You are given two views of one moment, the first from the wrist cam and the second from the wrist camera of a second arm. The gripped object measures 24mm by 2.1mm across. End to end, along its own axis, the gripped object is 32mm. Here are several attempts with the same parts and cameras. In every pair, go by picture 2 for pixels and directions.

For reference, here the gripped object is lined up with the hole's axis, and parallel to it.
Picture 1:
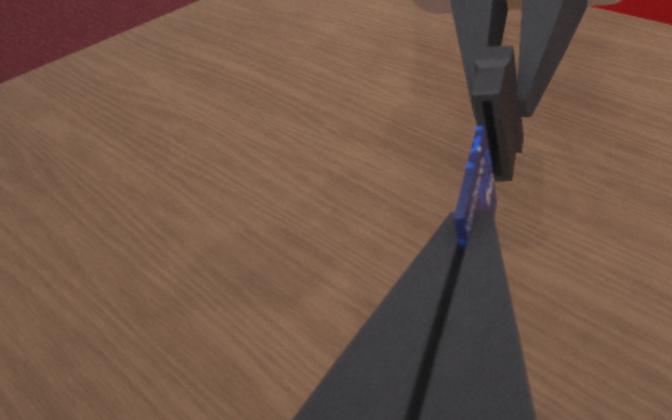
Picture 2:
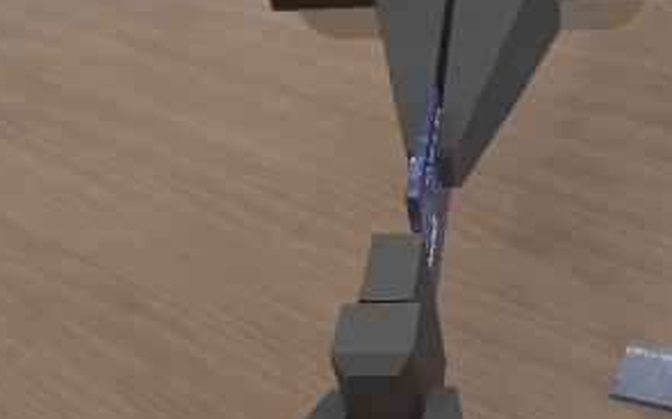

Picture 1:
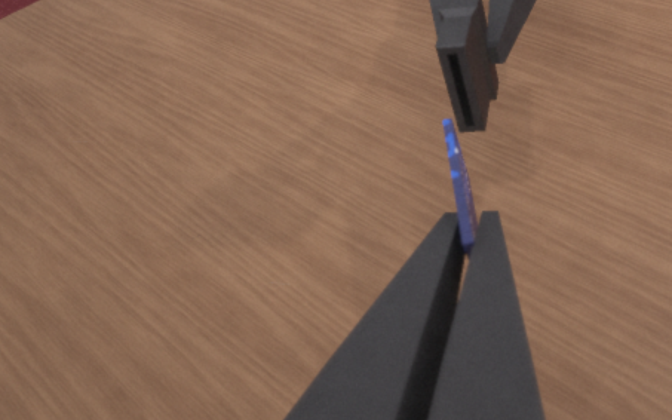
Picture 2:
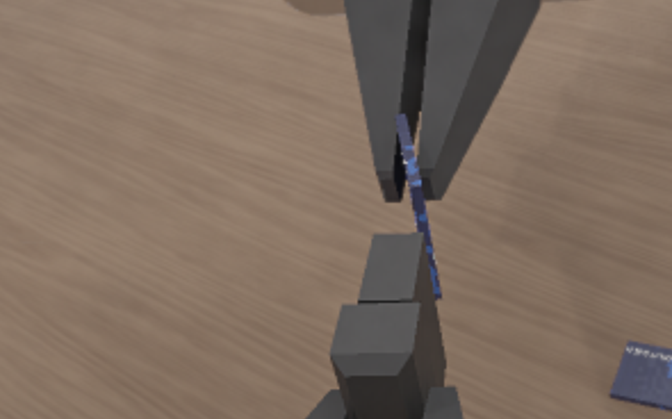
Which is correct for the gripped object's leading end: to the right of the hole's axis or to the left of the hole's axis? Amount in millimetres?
Right, 1 mm

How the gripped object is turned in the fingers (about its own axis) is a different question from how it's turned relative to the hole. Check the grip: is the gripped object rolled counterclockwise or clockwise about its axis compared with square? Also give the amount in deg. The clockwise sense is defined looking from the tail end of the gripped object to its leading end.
Clockwise, 1°

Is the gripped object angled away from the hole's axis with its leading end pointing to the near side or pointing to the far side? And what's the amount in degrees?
Near side, 14°

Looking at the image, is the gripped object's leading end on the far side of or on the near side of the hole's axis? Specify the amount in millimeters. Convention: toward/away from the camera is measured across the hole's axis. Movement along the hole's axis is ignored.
Far side, 4 mm

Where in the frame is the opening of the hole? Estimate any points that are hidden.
(412, 300)

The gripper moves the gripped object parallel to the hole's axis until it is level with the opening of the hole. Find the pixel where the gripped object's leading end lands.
(414, 318)

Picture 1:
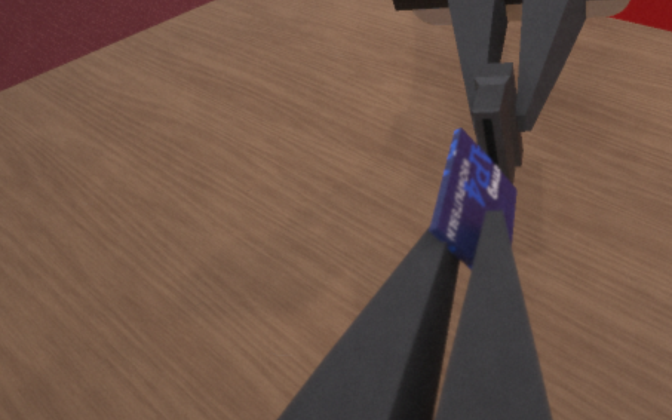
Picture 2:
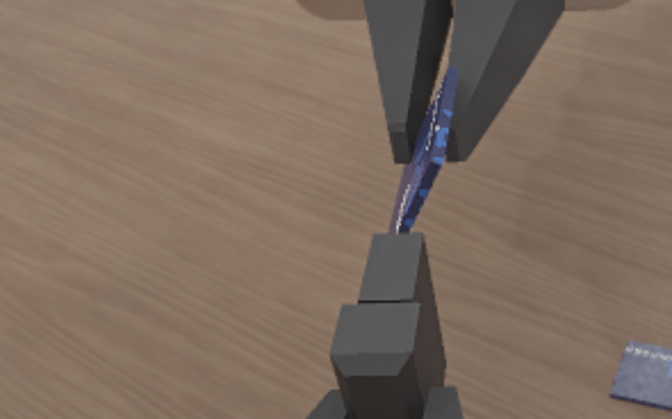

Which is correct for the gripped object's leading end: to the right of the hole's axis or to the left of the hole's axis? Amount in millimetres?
Left, 3 mm

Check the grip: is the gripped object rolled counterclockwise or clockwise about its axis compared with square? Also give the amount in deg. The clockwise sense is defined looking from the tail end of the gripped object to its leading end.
Counterclockwise, 28°

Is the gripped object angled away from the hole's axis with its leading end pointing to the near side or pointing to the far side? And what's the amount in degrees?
Near side, 4°

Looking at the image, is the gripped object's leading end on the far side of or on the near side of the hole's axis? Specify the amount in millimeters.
Near side, 7 mm

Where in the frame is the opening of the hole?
(412, 300)

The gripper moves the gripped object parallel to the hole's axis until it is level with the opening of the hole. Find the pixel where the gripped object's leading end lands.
(400, 268)
